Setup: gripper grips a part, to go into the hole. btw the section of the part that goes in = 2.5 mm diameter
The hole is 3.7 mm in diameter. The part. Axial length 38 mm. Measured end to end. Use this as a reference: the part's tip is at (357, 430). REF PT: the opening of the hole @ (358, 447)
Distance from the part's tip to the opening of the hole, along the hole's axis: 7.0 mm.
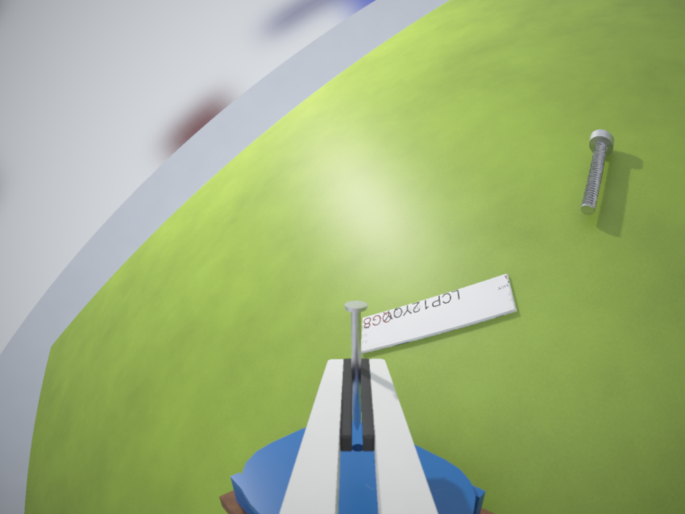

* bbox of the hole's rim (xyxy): [351, 443, 364, 451]
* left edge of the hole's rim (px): (351, 447)
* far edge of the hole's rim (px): (357, 443)
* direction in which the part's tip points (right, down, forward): [0.00, 0.98, 0.20]
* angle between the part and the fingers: 90°
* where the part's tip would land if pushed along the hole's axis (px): (357, 448)
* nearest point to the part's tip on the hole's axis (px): (357, 429)
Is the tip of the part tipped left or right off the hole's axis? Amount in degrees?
0°
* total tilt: 2°
